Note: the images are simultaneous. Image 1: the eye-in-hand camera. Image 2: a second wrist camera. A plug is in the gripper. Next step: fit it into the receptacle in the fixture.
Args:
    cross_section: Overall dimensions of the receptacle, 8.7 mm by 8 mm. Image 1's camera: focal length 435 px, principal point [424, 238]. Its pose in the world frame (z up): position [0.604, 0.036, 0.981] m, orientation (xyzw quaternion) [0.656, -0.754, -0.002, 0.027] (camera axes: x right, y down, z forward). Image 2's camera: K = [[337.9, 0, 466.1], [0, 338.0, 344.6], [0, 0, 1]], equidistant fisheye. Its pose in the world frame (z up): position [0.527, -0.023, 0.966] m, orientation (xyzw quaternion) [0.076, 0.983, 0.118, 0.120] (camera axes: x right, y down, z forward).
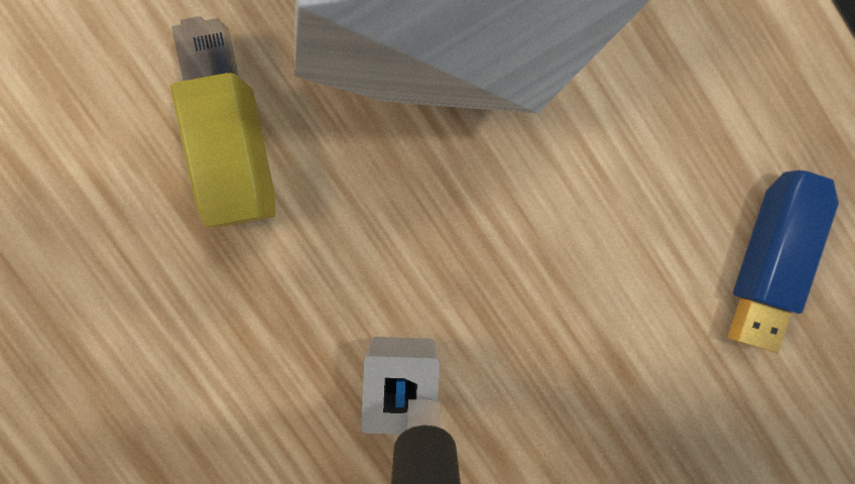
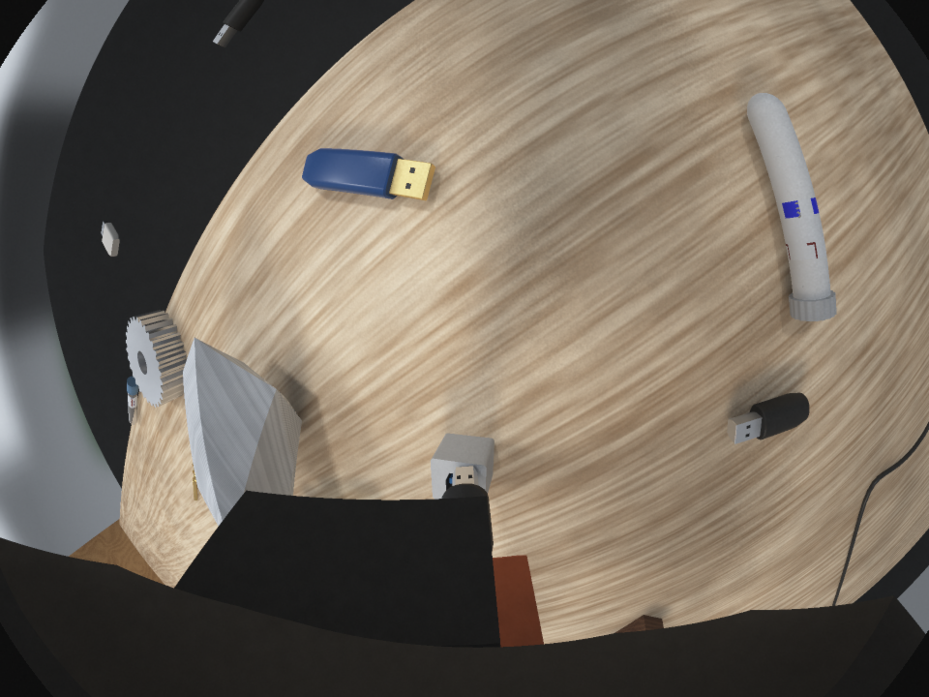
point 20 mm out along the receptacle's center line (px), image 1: [398, 436]
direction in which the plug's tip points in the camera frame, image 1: [-0.01, -0.27, 0.96]
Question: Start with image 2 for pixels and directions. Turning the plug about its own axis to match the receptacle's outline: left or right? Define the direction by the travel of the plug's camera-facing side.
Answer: right
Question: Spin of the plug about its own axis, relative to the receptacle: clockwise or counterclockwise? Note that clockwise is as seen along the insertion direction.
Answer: counterclockwise
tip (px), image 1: [424, 413]
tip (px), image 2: [465, 475]
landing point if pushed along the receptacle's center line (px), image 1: [424, 408]
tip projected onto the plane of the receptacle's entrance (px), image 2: [466, 471]
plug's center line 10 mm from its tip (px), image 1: [425, 443]
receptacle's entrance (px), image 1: [400, 395]
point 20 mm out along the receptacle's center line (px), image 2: [441, 522]
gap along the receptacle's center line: 2.3 mm
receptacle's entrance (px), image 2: [458, 483]
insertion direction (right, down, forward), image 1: [-0.04, -0.04, 1.00]
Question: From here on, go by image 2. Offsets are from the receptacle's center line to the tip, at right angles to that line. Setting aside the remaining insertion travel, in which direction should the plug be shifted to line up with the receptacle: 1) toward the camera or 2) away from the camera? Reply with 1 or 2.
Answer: 2
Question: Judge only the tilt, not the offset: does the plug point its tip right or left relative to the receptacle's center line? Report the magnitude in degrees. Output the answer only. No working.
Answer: 13° left
